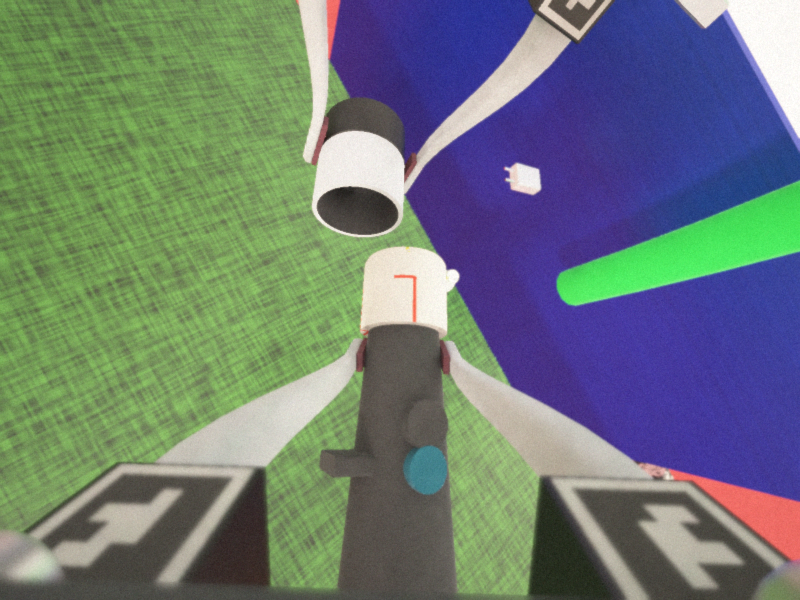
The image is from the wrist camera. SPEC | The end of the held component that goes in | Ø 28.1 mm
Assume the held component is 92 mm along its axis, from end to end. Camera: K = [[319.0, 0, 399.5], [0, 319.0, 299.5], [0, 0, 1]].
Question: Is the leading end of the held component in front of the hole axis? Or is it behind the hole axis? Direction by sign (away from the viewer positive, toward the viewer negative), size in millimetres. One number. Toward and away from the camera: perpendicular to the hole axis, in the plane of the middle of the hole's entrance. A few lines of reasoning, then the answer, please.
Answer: Tip at (405, 265), hole at (358, 213)
Gap along the axis ≈ 21.9 mm
Pushed straight in, it lands at (406, 212)
Its miss has a component of 4.4 px toward the viewer
Scale that way ≈ 1.57 px/mm
Offset = 4.4 / 1.57 = 2.8 mm
So: -2.8
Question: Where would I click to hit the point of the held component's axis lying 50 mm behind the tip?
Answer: (401, 417)
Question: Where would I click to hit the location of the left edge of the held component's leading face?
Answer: (367, 263)
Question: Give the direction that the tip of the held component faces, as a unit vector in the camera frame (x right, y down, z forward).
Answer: [0.03, -0.94, 0.34]
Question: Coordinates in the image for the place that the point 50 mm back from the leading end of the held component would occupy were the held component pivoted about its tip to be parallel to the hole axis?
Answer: (401, 417)
